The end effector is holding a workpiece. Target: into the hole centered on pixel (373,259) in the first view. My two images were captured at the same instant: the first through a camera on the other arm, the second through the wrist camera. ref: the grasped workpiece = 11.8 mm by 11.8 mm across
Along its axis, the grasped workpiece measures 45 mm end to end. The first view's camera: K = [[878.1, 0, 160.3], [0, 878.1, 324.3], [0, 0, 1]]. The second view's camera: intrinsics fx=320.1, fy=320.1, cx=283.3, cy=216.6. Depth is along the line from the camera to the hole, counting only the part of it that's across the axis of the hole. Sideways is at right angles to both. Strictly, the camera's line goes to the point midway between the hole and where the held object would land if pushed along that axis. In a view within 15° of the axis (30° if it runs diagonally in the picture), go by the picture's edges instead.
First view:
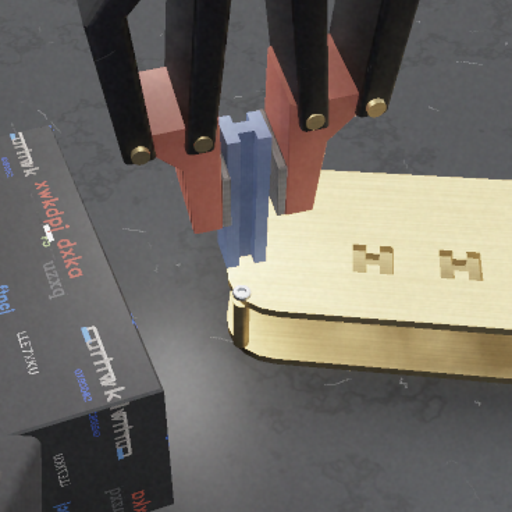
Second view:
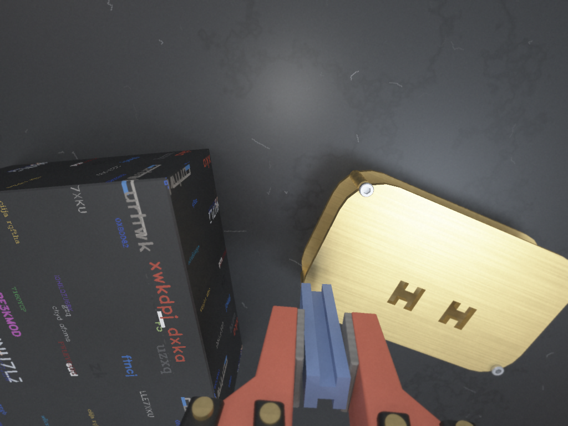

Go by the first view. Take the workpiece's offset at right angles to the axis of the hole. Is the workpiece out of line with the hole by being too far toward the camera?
Yes

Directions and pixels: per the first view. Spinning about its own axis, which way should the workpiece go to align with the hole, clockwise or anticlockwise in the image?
It should go clockwise.

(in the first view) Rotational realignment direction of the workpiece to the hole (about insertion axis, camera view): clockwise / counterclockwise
clockwise

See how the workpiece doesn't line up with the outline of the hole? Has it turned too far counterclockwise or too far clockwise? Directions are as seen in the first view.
counterclockwise

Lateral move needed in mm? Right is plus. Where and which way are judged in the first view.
39 mm
